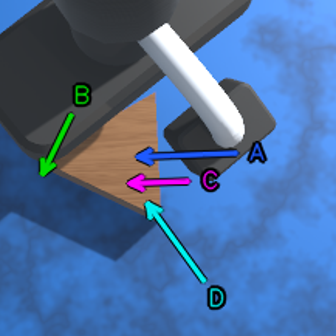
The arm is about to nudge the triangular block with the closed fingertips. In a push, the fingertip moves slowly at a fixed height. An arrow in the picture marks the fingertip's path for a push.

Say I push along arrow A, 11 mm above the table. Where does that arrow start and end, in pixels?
From (235, 153) to (138, 156)

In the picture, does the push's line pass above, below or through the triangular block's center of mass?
Through it

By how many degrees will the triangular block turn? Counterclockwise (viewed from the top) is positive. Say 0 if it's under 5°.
0
